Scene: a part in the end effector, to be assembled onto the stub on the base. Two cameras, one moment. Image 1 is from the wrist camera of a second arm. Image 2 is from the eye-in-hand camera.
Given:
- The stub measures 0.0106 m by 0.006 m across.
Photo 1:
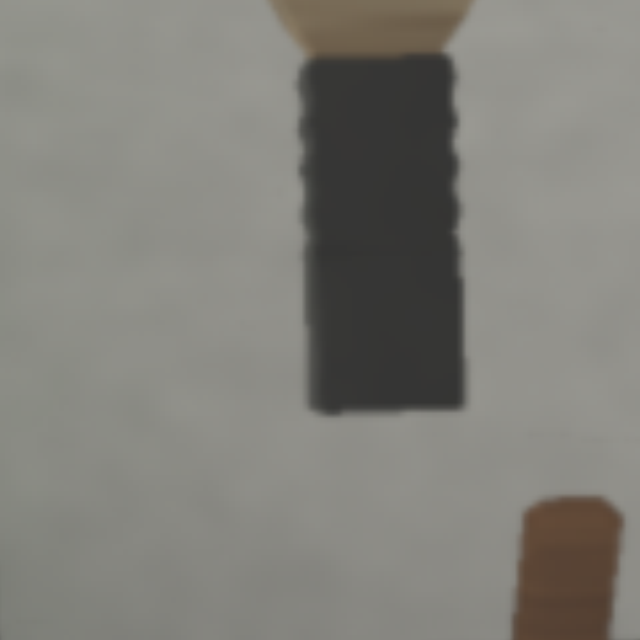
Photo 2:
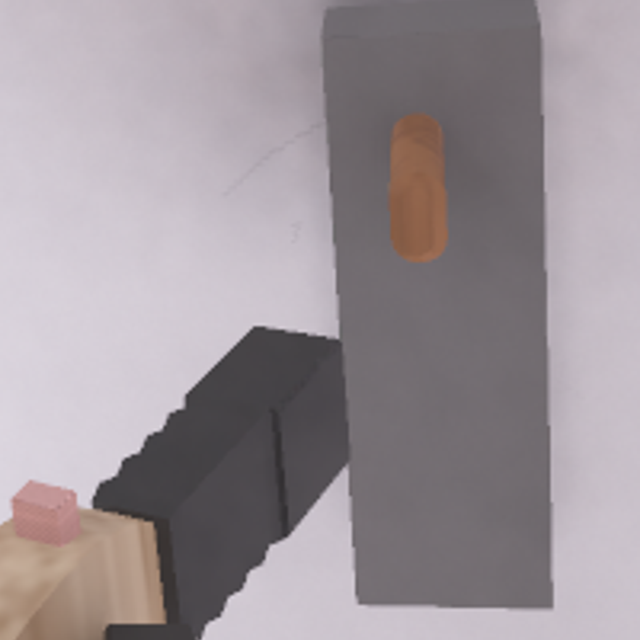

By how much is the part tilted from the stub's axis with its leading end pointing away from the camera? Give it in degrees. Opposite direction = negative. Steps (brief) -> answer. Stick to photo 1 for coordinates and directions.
If it were straight, the part would be seen about 66° from end-on
It's seen about 87° from end-on
Its back end leans 87 - 66 = 21° further from the camera, so its leading end points nearer to the camera
Answer: -21

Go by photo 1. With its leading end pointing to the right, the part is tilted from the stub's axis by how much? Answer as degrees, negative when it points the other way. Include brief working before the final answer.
Leading end at (386, 409)
30 mm back along its center line: (377, 125)
If it were straight, that would be at (405, 138)
The difference has a component of 33.9 px to the left
At about 9.66 px/mm, that's 33.9 / 9.66 = 3.5 mm
Its back end leans asin(3.5 / 30) = 7° that way, so its leading end points to the right
Answer: 7

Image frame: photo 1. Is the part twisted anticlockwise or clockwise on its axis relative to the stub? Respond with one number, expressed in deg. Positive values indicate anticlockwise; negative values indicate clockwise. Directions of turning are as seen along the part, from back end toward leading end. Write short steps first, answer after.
Across its leading end, its midline runs from (314, 412) to (457, 406)
Matched to the stub, that would run from (314, 412) to (457, 406)
So it's rolled about 0°
Answer: 0

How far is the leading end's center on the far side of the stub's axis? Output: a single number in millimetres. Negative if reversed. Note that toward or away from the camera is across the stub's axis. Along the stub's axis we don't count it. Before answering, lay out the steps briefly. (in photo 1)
Photo 1: leading end at (386, 409), stub at (575, 503)
Photo 2: leading end at (301, 392), stub at (418, 223)
Let g be the gap along the axis, d the offset away from photo 1's camera, and s the offset to the right in photo 1
s ≈ -20.4 mm
In photo 1 it looks 7.7 mm out along the axis: 0.9 g + 0.43 d + 0.02 s = 7.7
In photo 2 it looks -12.6 mm across the axis (right is positive): -0.98 d + 0.2 s = -12.6
Solving: g = 4.9 mm, d = 8.7 mm
Answer: 8.7
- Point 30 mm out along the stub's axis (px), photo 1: (603, 228)
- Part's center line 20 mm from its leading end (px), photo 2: (219, 484)
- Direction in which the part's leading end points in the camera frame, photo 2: [0.55, -0.37, 0.75]
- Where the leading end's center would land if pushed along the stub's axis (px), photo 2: (304, 372)
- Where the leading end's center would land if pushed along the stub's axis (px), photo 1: (383, 451)

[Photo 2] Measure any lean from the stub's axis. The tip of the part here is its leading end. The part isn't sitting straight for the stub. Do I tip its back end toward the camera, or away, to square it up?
Toward

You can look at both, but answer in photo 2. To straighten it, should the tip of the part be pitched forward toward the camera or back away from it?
The tip should be pitched back away from the camera.

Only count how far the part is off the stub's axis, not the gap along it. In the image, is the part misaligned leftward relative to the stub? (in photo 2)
Yes

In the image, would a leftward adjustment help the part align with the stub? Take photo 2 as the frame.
No

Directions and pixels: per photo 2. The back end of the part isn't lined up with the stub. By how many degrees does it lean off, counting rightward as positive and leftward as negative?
-21°

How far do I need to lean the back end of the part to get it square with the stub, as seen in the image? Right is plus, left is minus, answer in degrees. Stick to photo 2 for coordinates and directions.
21°
